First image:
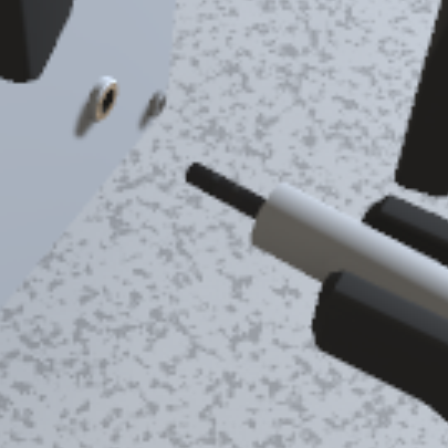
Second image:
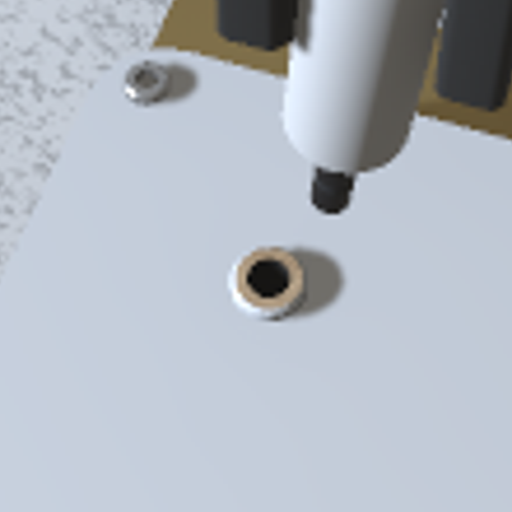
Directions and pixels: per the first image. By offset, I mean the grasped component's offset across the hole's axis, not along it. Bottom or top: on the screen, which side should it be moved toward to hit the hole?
top
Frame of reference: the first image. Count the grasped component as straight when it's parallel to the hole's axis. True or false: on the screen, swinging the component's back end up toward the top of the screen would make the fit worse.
False
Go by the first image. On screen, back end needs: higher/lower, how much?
Higher, 3°
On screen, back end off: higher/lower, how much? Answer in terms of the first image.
Lower, 3°
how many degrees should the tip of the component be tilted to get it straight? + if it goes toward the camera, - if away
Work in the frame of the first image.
+3°
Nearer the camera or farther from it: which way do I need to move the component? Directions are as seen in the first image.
Farther from it.
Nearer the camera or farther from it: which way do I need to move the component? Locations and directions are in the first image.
Farther from it.
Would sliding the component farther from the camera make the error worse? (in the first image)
No
